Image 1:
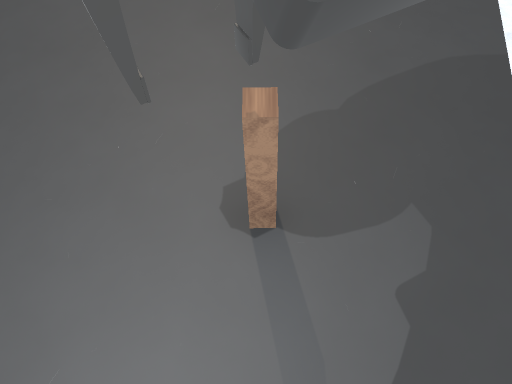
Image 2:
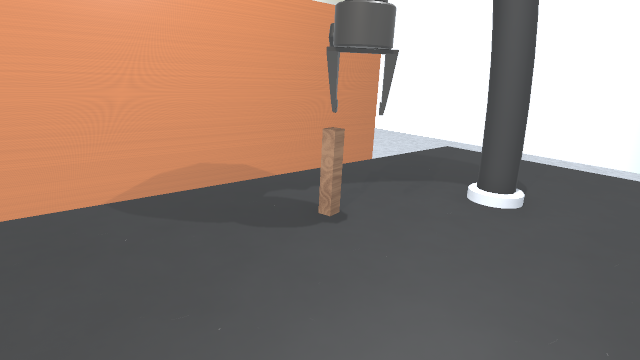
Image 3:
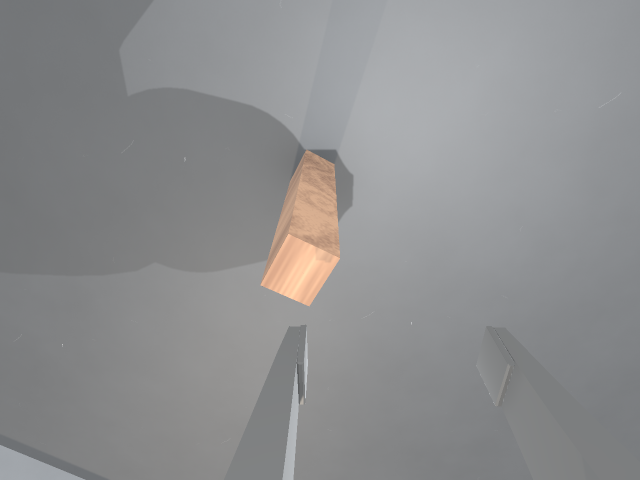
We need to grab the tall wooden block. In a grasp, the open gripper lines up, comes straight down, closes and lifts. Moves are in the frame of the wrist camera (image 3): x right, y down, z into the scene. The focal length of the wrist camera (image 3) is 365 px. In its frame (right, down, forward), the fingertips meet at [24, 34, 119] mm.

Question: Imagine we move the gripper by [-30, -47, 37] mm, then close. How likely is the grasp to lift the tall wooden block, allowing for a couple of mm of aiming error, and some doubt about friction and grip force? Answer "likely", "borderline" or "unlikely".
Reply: borderline

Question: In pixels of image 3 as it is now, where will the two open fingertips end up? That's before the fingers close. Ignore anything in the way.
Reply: [241, 208] and [372, 208]

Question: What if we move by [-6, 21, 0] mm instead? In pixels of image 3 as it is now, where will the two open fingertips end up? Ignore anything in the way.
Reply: [289, 408] and [462, 410]

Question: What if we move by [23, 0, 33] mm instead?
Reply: [364, 321] and [499, 322]
